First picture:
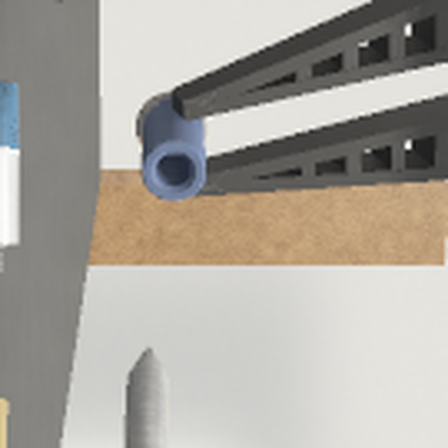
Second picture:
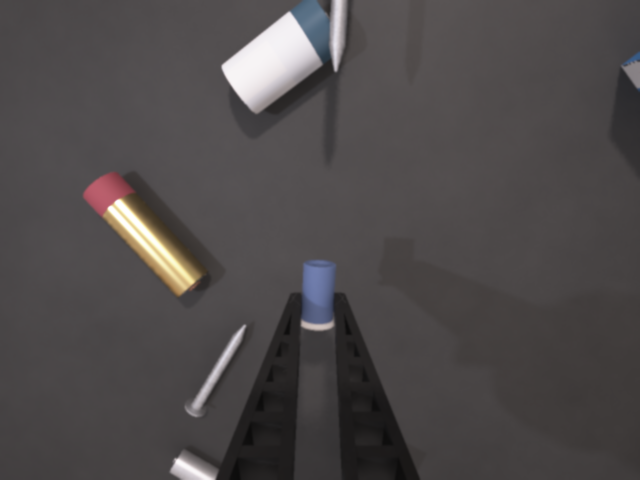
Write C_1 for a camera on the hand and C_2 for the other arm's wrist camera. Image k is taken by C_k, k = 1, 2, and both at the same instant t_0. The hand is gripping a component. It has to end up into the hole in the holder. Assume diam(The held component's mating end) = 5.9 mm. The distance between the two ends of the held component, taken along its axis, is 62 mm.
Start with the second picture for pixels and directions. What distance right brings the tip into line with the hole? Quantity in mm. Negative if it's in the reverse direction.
-2.1

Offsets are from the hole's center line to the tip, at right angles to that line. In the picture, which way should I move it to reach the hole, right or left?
left

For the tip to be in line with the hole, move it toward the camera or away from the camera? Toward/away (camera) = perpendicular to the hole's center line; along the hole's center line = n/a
Toward

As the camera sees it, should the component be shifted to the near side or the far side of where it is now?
the near side

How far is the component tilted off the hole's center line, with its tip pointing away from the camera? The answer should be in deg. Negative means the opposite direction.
0

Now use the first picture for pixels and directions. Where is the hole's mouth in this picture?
(173, 172)

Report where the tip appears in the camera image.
(148, 349)

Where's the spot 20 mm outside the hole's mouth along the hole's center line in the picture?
(173, 215)

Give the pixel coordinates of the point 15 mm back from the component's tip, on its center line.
(147, 403)

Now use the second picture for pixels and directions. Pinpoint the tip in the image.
(335, 71)

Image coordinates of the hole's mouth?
(319, 263)

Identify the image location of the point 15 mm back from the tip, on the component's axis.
(338, 26)

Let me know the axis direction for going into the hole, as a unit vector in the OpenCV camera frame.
[-0.05, 0.98, 0.20]

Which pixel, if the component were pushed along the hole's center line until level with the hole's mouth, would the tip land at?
(325, 261)

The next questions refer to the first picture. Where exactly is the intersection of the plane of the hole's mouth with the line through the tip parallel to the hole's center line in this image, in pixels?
(154, 163)
